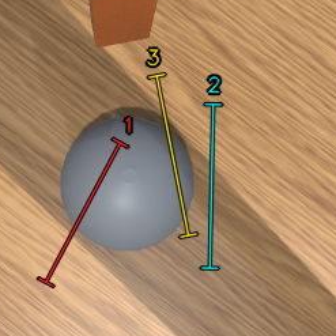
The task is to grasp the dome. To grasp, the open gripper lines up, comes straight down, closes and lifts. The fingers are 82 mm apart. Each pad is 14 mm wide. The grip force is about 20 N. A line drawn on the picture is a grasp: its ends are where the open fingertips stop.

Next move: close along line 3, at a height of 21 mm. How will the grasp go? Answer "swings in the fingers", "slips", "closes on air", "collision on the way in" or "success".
slips
